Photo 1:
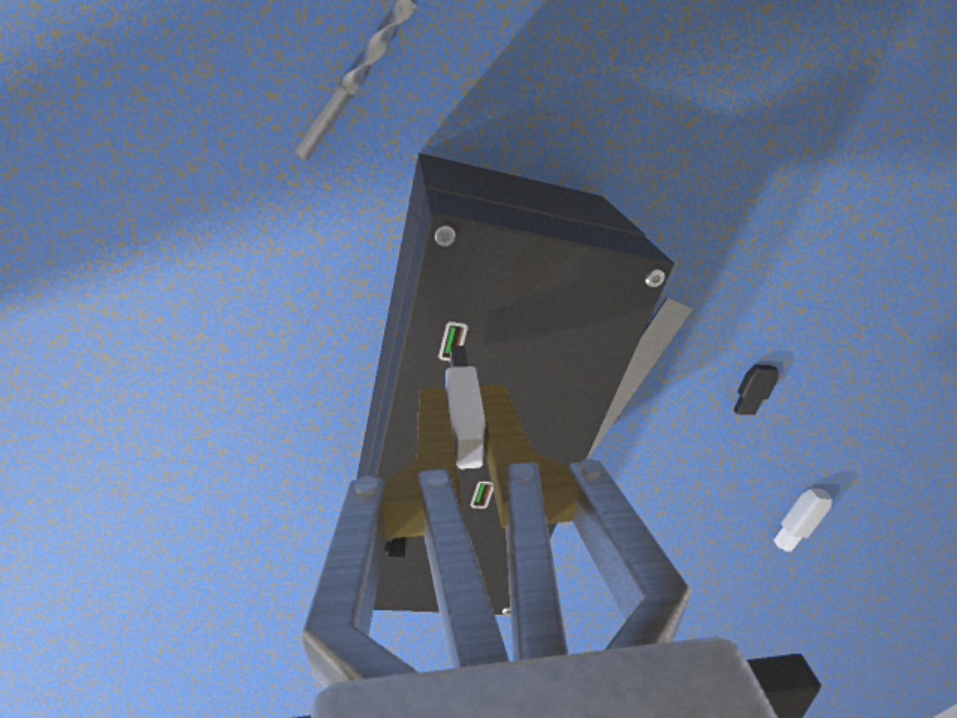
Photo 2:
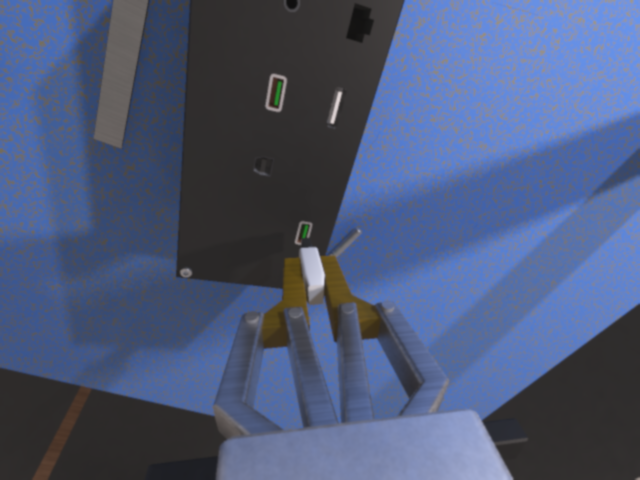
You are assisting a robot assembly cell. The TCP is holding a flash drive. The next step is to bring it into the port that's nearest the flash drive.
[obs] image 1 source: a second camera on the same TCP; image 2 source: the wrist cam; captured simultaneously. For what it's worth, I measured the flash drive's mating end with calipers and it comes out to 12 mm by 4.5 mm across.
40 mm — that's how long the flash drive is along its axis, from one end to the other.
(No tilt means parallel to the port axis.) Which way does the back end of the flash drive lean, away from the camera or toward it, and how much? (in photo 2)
Toward the camera, 4 degrees.
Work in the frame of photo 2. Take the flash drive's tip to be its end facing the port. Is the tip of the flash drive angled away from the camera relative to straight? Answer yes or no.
yes
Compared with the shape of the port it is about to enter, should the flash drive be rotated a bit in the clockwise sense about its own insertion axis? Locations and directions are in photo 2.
Yes
